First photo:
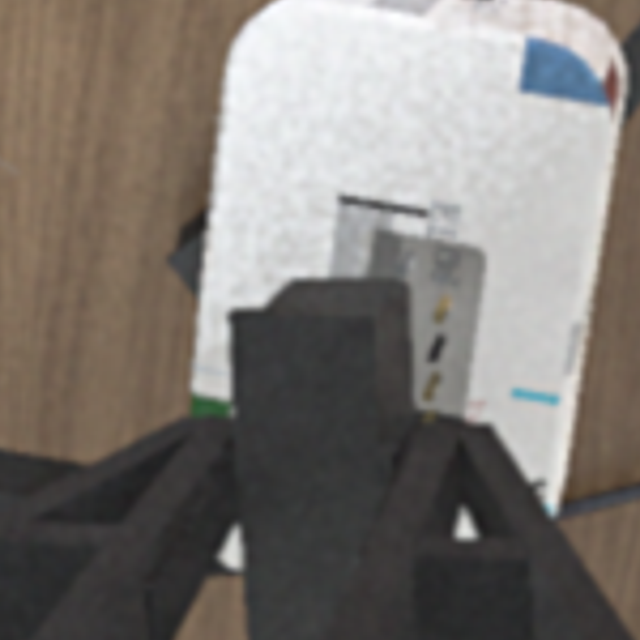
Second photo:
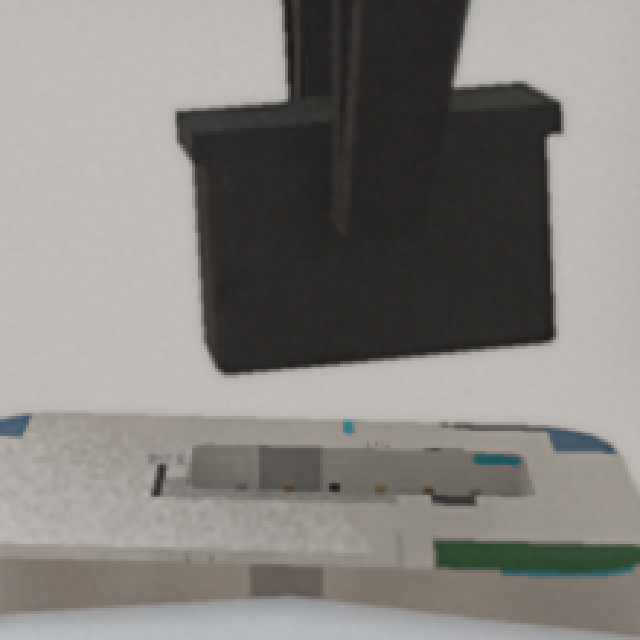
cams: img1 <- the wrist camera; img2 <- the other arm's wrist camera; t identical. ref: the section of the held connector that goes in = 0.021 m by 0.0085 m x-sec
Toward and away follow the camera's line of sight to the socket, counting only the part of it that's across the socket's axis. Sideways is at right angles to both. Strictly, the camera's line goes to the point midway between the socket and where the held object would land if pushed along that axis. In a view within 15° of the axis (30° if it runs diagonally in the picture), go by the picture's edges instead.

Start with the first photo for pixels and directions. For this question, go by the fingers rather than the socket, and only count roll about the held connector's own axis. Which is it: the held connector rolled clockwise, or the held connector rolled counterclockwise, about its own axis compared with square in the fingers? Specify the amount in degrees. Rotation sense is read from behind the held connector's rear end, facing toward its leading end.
0 degrees
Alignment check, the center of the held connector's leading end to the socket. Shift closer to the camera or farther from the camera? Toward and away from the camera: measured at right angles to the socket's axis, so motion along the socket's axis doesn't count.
closer
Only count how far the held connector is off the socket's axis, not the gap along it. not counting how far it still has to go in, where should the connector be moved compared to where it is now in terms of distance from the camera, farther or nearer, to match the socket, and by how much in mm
nearer, 1.4 mm
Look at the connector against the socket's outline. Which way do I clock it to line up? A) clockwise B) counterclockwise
A
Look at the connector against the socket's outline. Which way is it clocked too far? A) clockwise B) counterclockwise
B
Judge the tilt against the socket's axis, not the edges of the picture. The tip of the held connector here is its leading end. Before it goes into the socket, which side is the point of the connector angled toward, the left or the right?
It's angled toward the right.
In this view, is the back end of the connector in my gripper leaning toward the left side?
Yes
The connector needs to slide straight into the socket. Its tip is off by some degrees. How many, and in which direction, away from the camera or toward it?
4 degrees, away from the camera.
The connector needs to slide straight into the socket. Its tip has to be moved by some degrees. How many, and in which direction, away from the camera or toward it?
4 degrees, toward the camera.
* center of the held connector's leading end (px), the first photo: [354, 429]
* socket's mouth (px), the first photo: [406, 380]
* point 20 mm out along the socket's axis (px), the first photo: [354, 486]
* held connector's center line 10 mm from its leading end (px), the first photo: [324, 472]
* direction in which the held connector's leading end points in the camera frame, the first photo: [0.00, -0.12, 0.99]
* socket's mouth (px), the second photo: [359, 469]
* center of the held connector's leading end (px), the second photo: [377, 343]
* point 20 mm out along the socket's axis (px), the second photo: [368, 157]
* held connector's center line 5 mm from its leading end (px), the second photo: [373, 264]
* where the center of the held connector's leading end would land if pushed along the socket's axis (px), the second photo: [373, 480]
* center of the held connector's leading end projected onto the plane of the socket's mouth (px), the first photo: [377, 386]
